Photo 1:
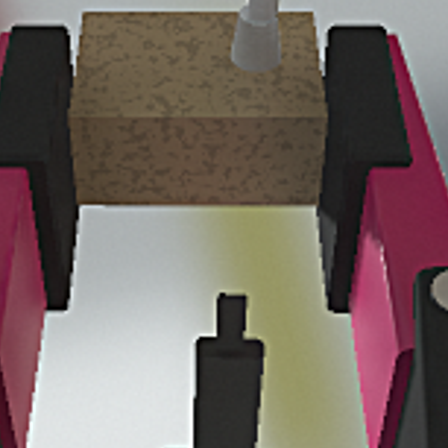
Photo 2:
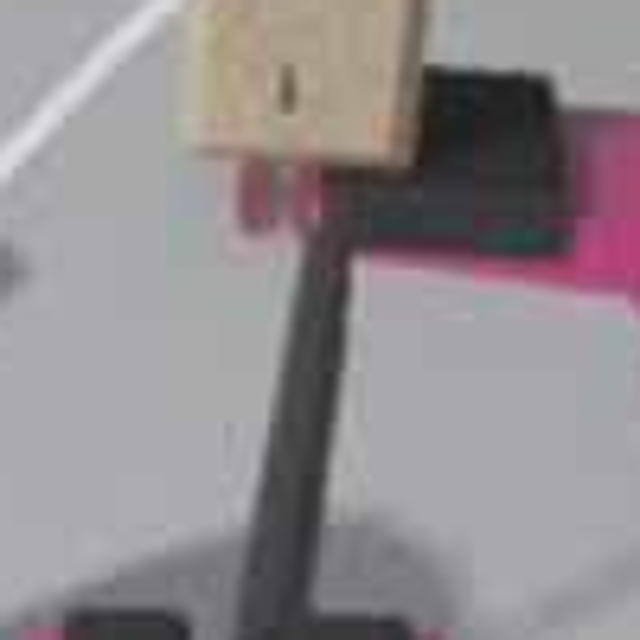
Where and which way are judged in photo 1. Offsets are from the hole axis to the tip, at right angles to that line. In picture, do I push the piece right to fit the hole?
Yes
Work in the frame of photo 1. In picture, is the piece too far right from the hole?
No
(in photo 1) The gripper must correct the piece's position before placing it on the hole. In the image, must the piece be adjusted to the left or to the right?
To the right
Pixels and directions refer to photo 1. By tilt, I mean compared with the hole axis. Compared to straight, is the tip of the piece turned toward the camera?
Yes
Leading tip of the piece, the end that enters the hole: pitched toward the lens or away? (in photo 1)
Toward the lens
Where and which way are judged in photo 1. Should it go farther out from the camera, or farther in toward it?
Farther out from the camera, 3.7 mm.
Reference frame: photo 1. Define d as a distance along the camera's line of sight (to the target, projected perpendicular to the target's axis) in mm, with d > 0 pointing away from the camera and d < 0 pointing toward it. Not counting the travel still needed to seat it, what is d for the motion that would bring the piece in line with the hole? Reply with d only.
3.7
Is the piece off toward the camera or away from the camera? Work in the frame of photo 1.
toward the camera
